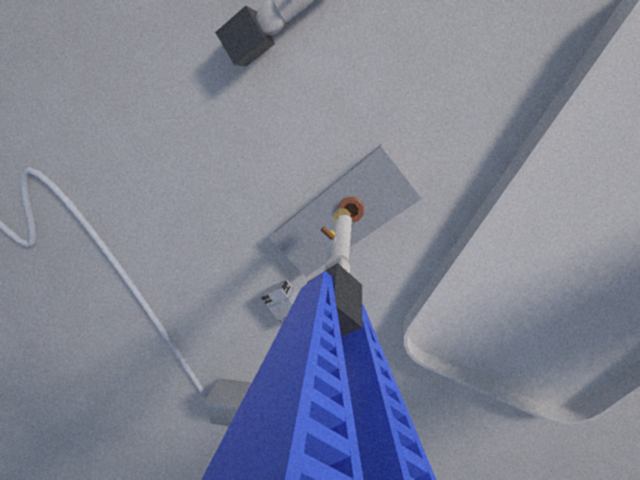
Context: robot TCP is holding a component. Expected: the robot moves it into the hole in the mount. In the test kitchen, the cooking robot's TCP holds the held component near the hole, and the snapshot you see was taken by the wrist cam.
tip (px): [342, 215]
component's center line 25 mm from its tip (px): [339, 241]
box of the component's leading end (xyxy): [334, 208, 349, 221]
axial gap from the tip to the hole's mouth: 21 mm
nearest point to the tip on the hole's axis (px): [346, 223]
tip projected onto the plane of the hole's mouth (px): [347, 203]
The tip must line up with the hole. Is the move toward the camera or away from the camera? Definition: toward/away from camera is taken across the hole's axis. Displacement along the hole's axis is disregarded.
away
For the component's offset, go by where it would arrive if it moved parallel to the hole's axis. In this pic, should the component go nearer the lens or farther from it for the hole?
Farther
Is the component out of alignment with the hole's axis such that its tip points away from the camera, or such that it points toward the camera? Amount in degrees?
8° toward
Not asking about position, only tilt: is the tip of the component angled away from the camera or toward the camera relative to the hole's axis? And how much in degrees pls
8° toward
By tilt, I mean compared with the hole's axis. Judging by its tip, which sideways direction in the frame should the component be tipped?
Right
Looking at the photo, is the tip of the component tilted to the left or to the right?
To the left.
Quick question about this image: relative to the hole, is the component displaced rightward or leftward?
It's displaced leftward.
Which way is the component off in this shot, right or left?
It's off to the left.
